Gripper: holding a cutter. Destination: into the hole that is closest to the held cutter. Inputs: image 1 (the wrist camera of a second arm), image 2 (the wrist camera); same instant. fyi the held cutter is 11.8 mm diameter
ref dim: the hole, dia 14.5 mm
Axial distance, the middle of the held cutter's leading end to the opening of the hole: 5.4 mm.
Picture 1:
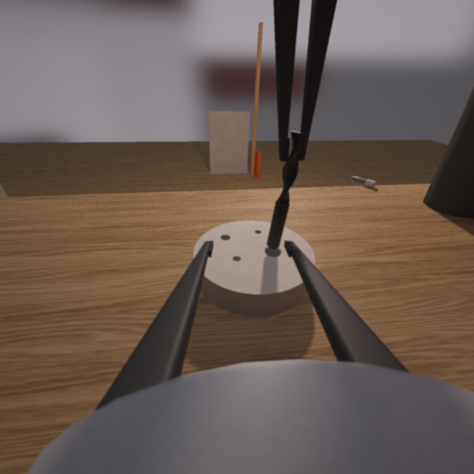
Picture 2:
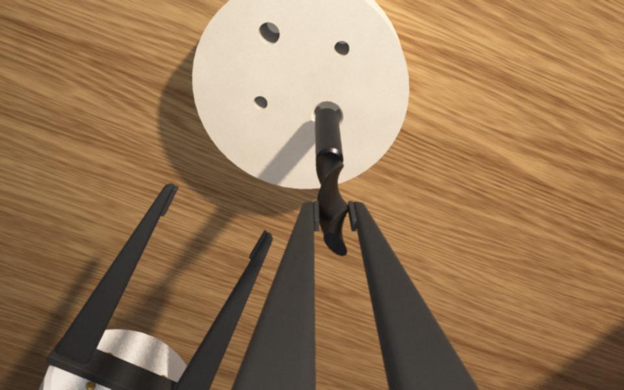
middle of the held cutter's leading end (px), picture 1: (272, 245)
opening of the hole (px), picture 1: (273, 251)
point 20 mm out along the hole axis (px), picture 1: (275, 232)
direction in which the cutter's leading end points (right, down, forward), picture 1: [-0.11, 0.84, 0.53]
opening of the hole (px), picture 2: (327, 116)
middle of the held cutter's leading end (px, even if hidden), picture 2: (326, 118)
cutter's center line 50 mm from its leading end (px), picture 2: (330, 170)
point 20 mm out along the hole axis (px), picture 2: (324, 133)
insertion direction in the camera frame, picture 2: [0.09, -0.54, 0.84]
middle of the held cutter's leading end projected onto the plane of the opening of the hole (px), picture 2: (327, 114)
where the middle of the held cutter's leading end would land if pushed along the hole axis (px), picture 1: (272, 250)
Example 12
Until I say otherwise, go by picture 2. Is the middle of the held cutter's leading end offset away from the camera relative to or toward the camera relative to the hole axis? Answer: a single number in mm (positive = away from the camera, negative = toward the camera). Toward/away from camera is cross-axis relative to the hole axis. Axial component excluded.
-1.4
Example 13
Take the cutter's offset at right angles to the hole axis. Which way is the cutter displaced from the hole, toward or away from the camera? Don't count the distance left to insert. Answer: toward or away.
toward
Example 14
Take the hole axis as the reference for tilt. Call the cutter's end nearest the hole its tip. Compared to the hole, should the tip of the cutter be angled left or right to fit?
Right.
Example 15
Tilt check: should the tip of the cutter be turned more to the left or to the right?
right
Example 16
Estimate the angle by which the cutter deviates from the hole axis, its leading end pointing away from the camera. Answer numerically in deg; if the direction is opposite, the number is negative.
-1
